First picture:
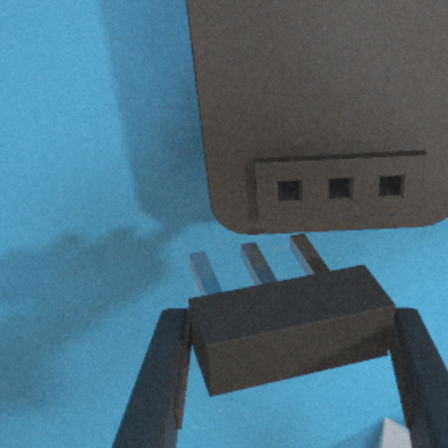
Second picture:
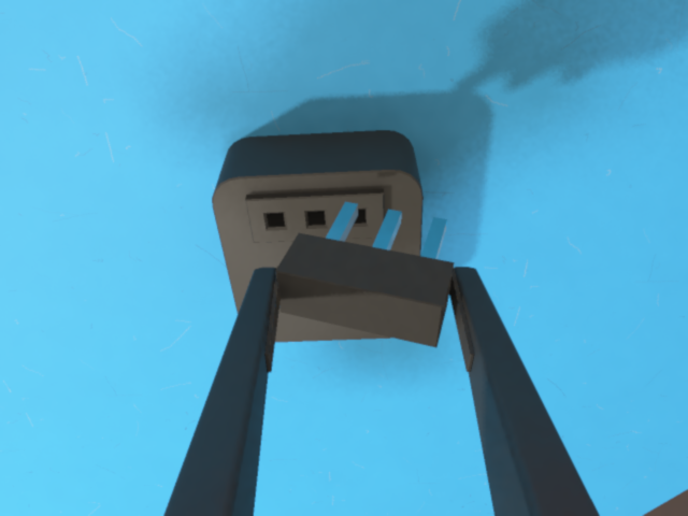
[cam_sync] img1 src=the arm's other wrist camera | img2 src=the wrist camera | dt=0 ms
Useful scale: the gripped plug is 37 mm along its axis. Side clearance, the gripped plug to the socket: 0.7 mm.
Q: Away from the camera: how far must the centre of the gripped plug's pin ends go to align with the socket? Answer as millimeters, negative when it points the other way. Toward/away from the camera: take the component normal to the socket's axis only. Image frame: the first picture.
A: -7.1
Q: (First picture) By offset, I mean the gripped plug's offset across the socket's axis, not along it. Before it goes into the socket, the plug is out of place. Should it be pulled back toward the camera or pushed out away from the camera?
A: Pulled back
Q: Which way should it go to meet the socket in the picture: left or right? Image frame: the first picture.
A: Right
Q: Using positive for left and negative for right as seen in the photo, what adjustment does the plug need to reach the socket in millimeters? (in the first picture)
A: -22.2 mm
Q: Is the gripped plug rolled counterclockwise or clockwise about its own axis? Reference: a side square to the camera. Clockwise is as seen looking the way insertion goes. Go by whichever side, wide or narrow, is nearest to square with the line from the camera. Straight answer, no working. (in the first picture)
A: clockwise
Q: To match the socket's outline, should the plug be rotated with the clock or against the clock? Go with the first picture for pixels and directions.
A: against
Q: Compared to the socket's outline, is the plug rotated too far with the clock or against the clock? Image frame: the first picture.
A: with
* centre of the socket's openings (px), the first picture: (339, 190)
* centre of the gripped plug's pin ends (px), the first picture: (248, 249)
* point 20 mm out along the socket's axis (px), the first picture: (348, 237)
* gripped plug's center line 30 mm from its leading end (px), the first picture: (291, 330)
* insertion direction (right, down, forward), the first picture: [0.00, -0.62, 0.78]
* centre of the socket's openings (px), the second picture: (316, 219)
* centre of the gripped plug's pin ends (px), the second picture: (394, 215)
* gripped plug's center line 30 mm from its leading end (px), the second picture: (364, 290)
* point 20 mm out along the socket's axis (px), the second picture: (313, 263)
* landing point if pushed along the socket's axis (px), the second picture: (391, 193)
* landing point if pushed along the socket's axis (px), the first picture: (248, 223)
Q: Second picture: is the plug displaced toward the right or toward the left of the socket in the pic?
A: toward the right
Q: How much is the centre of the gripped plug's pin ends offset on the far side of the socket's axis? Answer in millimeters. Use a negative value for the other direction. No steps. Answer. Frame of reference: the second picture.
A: -8.3
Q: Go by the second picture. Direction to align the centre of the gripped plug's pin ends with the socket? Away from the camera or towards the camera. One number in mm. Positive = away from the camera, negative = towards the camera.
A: +8.3
